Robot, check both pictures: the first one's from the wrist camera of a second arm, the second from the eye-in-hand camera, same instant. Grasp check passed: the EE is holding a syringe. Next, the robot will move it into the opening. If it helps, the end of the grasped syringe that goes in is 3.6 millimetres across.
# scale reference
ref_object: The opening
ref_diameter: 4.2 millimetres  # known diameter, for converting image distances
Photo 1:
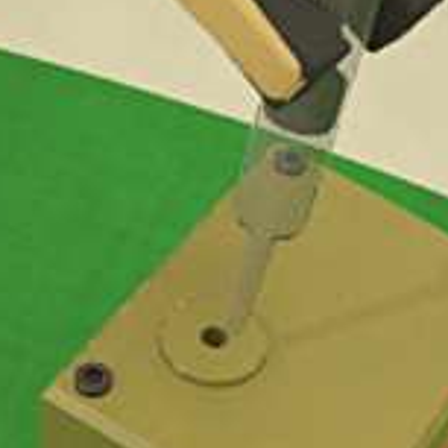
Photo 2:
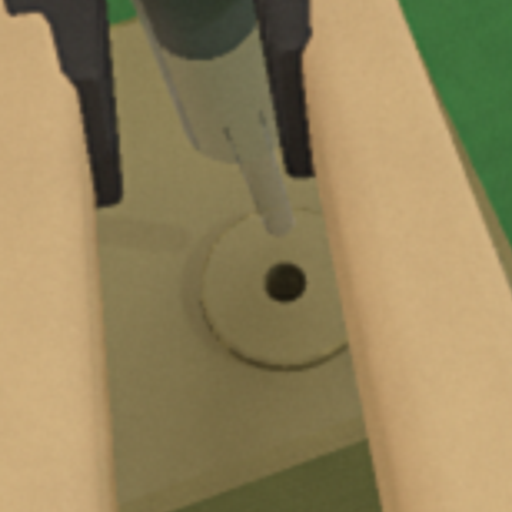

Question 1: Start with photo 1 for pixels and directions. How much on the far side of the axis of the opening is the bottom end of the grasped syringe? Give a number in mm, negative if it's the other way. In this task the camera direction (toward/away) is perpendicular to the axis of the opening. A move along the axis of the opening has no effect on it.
-2.1
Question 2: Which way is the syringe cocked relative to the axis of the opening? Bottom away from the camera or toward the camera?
Toward
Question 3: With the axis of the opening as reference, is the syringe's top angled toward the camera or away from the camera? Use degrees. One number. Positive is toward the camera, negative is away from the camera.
-5.4
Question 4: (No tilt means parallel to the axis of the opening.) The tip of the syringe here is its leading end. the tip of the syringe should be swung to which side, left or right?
right
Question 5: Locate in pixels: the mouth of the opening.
(214, 337)
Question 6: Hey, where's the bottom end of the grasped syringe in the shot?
(235, 328)
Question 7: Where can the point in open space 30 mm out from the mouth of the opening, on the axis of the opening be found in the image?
(239, 200)
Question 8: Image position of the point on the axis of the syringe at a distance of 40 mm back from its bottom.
(298, 115)
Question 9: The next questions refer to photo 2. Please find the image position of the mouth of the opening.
(285, 282)
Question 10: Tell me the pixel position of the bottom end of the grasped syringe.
(279, 222)
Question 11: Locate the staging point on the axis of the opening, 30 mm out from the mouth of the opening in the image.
(272, 133)
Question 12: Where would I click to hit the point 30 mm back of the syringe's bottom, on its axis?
(225, 71)
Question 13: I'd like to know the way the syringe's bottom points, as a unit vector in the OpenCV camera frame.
[0.17, 0.56, 0.81]
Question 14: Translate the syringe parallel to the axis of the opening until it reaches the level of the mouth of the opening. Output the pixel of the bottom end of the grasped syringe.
(281, 249)
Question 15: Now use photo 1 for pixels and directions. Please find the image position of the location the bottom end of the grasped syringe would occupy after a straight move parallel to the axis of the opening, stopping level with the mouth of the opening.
(230, 351)
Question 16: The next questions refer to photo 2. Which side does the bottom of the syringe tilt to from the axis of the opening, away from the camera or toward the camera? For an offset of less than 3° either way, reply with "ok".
ok
